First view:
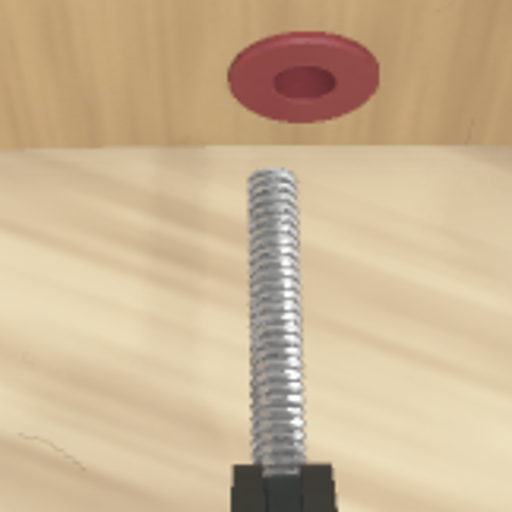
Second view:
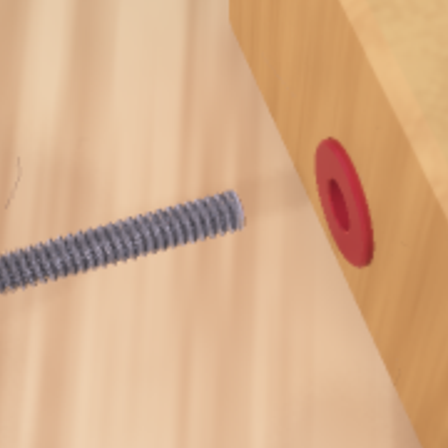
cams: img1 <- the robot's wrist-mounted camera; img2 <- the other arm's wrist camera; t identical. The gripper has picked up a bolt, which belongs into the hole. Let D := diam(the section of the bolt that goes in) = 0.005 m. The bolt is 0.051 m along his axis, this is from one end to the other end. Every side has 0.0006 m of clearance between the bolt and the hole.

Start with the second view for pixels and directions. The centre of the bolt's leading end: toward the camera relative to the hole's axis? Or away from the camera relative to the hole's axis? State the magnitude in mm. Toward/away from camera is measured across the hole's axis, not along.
away, 1.8 mm

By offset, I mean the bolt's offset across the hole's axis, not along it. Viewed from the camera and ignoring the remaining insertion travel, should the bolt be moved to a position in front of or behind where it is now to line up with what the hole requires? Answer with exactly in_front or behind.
in_front

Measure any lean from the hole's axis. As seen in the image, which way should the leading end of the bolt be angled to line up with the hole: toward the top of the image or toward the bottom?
top
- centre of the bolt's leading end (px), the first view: (272, 179)
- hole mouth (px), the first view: (304, 84)
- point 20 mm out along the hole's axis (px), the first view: (310, 263)
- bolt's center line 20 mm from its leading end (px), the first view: (276, 366)
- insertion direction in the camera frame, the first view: [-0.03, -0.91, 0.41]
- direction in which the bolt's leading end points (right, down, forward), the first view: [-0.03, -0.89, 0.46]
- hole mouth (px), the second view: (338, 205)
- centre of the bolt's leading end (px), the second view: (238, 209)
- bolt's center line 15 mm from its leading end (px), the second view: (111, 244)
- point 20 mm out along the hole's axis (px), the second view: (171, 257)
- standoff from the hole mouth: 10.9 mm
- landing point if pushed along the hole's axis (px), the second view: (327, 182)
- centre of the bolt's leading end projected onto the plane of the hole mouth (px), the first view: (270, 85)

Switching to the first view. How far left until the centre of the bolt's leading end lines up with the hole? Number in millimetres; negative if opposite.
-3.4

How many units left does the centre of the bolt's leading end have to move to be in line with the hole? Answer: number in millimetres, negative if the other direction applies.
-3.4
